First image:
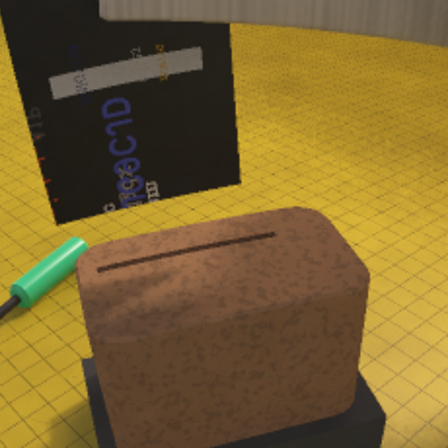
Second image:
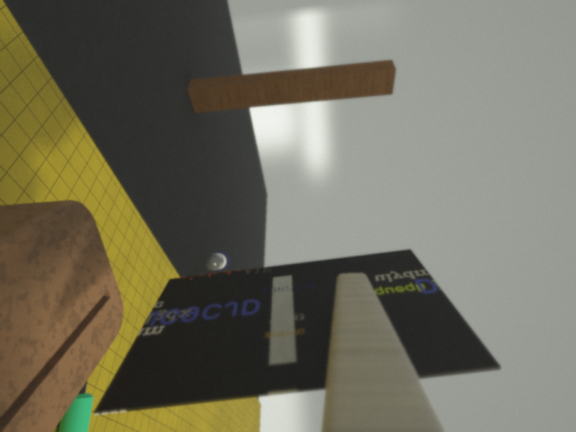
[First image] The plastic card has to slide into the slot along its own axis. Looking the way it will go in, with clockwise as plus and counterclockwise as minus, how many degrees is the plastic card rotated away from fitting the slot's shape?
+3°
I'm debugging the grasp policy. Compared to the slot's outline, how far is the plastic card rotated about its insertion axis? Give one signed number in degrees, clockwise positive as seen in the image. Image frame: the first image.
3°
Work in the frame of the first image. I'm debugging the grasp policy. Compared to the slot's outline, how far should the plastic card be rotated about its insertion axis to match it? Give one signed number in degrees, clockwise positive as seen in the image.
-3°
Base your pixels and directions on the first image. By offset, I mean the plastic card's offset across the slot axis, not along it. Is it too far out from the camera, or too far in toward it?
Too far in toward the camera, 1 mm.
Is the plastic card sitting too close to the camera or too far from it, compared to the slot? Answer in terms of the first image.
Too close
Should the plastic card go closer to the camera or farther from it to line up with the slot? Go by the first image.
Farther
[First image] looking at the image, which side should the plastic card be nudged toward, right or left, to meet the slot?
right
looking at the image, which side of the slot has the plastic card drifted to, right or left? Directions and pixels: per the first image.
left
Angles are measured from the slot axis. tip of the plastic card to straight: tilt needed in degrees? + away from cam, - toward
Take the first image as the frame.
-3°
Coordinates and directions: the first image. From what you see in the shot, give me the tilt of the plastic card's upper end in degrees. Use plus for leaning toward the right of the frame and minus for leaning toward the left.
-3°
